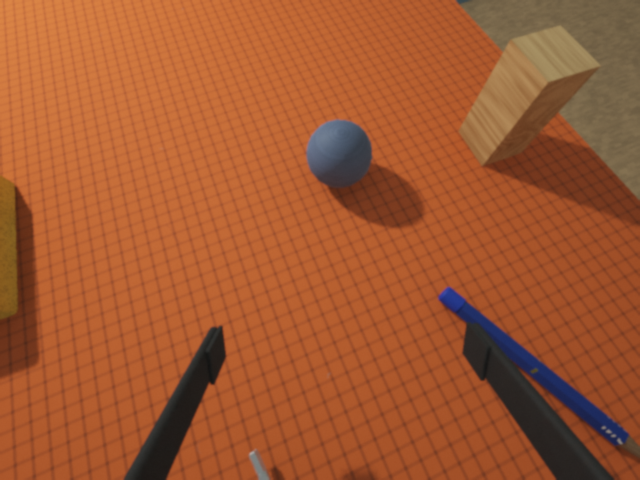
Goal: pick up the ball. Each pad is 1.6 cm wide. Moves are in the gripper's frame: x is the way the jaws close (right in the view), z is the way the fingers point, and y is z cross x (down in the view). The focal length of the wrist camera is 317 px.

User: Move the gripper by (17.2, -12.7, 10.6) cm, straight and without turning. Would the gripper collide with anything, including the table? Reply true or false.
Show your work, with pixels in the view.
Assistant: Path of the gripper's tip: (344, 339) to (605, 61)
Height above the table: 5.8 cm to 5.8 cm
After 21.6 cm, a finger hits the tall block at (506, 66).
Answer: true

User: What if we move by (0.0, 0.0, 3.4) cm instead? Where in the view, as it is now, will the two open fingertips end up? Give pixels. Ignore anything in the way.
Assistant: (242, 302) and (435, 299)

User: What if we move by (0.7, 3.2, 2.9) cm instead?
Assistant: (258, 359) and (446, 356)

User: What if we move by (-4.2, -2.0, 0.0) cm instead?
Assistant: (117, 300) and (368, 297)

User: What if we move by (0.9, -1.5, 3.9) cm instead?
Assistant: (258, 273) and (451, 270)

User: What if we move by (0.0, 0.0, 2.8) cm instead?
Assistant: (240, 307) and (440, 305)

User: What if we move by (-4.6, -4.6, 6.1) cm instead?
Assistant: (164, 207) and (345, 205)

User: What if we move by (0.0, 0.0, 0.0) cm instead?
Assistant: (224, 341) and (463, 337)

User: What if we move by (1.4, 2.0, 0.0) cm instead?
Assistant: (260, 378) and (489, 374)
